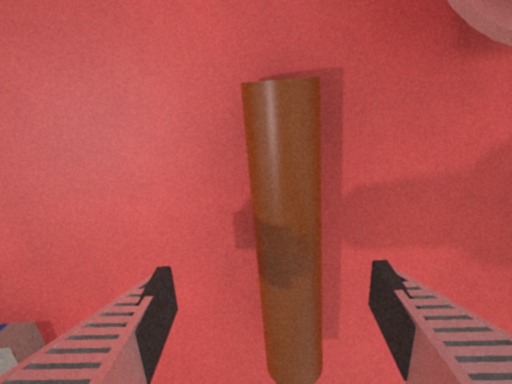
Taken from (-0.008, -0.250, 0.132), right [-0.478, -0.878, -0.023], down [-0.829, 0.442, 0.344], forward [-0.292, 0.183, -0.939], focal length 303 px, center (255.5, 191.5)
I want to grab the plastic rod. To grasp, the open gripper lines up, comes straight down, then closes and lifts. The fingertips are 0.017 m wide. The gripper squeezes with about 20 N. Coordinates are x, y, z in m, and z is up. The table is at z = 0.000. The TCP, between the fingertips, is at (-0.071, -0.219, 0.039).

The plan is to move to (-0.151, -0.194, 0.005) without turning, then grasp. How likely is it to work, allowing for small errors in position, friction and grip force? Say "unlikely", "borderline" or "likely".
unlikely

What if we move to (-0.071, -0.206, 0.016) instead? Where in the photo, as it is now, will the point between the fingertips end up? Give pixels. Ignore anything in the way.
(244, 263)

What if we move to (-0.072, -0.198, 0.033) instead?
(223, 297)
